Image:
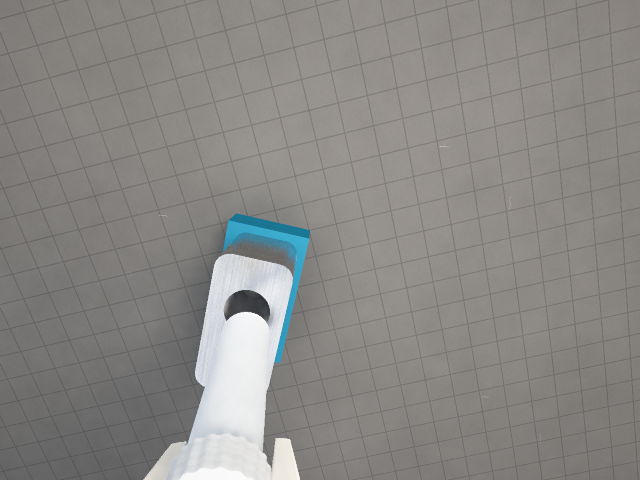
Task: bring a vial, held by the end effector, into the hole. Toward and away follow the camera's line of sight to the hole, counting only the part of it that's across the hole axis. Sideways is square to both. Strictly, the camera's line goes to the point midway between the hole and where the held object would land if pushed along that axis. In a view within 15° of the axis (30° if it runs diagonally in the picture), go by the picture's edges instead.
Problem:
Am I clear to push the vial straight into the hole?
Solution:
Not yet. Tilt the vial's rear end 4 degrees to the left, pivoting on its tip. Move the vial 3.0 mm to the left and 5.3 mm toward the viewer. Then slide it straight in.
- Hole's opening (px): (246, 311)
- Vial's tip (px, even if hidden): (246, 332)
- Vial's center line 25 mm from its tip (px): (240, 364)
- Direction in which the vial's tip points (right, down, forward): [-0.09, -0.25, 0.96]
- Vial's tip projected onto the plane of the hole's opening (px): (249, 324)
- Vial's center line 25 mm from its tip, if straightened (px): (234, 364)
